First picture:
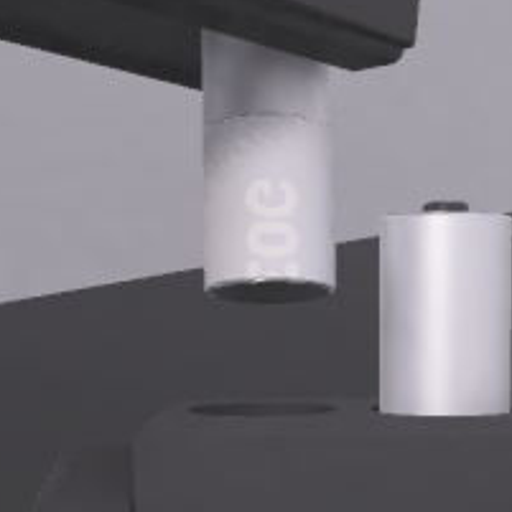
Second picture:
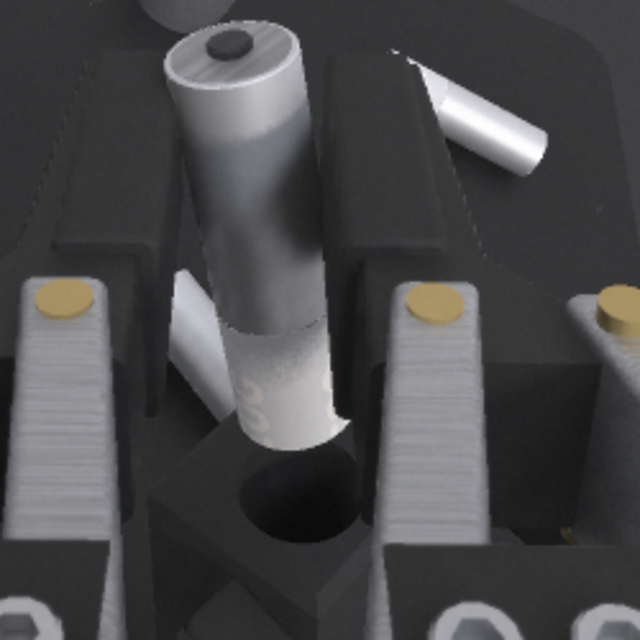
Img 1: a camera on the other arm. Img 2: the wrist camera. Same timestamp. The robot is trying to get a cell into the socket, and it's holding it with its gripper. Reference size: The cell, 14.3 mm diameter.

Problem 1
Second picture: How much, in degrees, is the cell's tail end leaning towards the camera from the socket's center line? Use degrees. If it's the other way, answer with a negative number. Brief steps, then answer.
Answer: If it were straight, the cell would be seen about 40° from end-on
It's seen about 47° from end-on
Its tail end leans 47 - 40 = 7° away from the camera, so its tip points towards the camera
So: -7
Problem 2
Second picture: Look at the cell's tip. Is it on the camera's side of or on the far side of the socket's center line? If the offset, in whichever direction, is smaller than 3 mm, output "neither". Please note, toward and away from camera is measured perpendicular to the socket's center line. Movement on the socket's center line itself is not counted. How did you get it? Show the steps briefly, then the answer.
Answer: The second picture: tip at (296, 408), socket at (301, 487)
The first picture: tip at (270, 293), socket at (262, 409)
Let g be the gap along the axis, d the offset away from the second picture's camera, and s the offset to the right in the second picture
s ≈ -0.9 mm
In the second picture it looks 9.0 mm out along the axis: 0.6 g + 0.8 d = 9.0
In the first picture it looks 12.8 mm out along the axis: 1.0 g + 0.05 d - 0.08 s = 12.8
Solving: g = 12.6 mm, d = 1.8 mm
So: neither
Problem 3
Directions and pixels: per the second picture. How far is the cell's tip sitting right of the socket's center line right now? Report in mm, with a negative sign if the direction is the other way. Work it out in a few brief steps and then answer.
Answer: Tip at (296, 408), socket at (301, 487)
Gap along the axis ≈ 12.7 mm
Pushed straight in, it lands at (294, 475)
Its miss has a component of 7.3 px left
Scale that way ≈ 7.9 px/mm
Offset = 7.3 / 7.9 = 0.9 mm
So: -0.9
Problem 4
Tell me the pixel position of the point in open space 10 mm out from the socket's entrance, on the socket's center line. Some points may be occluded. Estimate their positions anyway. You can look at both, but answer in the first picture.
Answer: (261, 317)
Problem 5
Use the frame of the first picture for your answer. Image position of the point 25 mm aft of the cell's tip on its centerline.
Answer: (266, 70)
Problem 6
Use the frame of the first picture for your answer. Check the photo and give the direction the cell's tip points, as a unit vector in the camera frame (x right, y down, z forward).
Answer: [0.02, 1.00, -0.06]
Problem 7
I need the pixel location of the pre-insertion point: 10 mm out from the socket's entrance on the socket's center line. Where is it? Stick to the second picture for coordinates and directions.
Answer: (303, 435)
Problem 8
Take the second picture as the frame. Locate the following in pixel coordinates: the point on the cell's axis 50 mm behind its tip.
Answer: (230, 50)
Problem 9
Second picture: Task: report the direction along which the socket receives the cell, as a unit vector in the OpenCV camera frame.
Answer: [0.00, 0.82, 0.57]
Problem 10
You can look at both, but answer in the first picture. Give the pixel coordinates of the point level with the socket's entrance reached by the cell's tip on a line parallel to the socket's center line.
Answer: (271, 407)
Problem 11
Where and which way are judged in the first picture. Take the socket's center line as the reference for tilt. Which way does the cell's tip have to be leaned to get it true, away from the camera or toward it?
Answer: Away
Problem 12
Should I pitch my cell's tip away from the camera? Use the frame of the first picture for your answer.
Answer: Yes.
